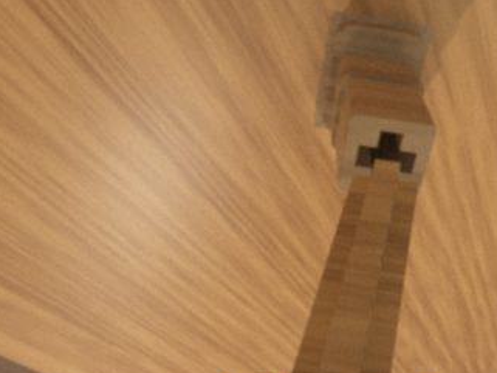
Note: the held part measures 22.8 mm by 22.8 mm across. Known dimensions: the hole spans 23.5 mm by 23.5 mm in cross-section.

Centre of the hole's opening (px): (385, 159)
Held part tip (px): (384, 188)
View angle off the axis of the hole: 27 degrees
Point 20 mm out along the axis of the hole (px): (391, 183)
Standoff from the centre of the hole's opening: 27.1 mm
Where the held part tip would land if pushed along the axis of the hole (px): (378, 155)
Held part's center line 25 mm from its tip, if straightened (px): (392, 227)
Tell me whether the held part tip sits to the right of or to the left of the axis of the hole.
Left
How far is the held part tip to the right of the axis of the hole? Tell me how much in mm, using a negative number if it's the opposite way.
-2.6
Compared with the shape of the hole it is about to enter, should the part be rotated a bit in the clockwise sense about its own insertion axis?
Yes
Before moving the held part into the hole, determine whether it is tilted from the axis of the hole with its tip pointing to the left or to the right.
Right
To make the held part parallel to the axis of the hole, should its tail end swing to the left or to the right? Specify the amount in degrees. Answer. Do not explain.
13 degrees right
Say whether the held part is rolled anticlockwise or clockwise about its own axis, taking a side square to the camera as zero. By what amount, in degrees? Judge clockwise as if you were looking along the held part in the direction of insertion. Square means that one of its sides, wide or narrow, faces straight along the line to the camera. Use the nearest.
5 degrees anticlockwise
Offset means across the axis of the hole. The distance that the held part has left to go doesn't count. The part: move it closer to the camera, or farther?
Farther
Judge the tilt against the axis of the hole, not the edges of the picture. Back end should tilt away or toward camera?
toward
